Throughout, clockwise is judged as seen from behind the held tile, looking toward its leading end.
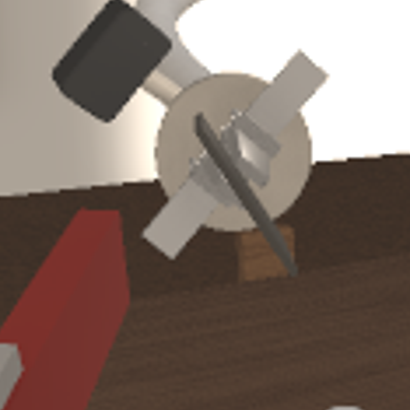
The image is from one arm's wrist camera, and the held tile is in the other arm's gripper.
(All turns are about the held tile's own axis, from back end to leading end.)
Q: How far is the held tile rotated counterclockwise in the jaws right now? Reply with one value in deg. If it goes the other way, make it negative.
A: 17
